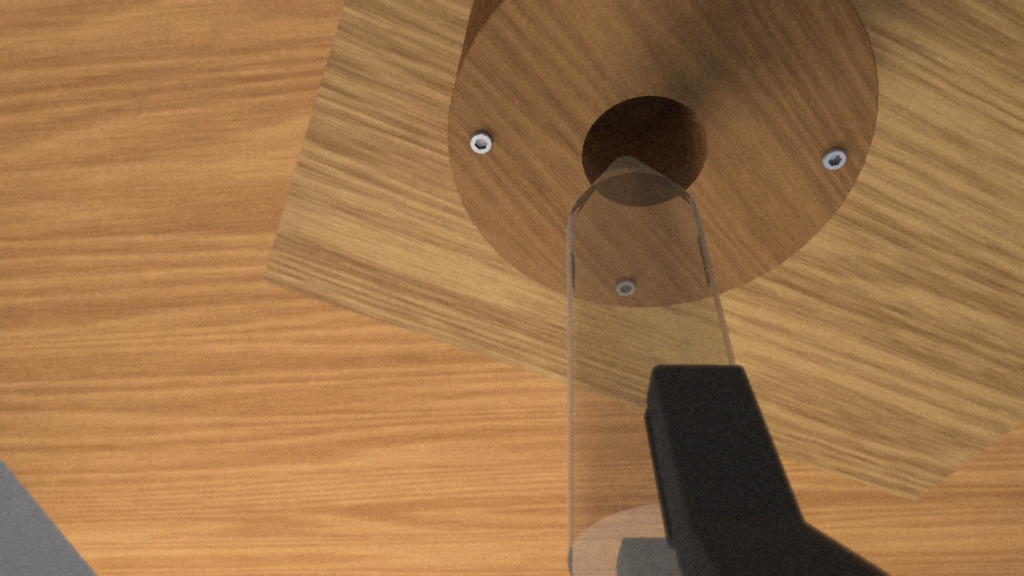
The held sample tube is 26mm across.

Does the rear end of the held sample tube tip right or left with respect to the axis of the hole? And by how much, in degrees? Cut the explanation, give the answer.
1 degree left
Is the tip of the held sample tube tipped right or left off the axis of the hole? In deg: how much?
1 degree right
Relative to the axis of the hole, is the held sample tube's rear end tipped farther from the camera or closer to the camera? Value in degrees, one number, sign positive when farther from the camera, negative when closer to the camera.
0
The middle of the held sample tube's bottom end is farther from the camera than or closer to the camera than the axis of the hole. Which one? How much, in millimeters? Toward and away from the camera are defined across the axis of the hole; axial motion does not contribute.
1.4 mm closer
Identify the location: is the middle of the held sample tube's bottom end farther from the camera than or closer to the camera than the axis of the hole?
Closer
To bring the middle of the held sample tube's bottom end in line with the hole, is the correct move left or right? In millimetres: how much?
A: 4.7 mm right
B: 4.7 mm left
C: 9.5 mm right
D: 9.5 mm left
A
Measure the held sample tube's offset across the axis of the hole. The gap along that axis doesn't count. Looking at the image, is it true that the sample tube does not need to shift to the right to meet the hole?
No
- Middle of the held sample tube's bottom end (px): (625, 168)
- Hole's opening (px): (644, 154)
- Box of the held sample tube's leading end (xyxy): [610, 155, 640, 181]
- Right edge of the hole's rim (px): (707, 140)
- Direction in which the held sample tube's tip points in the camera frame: [0.06, -0.64, 0.77]
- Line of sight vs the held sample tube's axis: 31 degrees
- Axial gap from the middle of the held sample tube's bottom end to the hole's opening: 6.9 mm
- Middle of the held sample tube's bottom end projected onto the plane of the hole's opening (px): (622, 153)
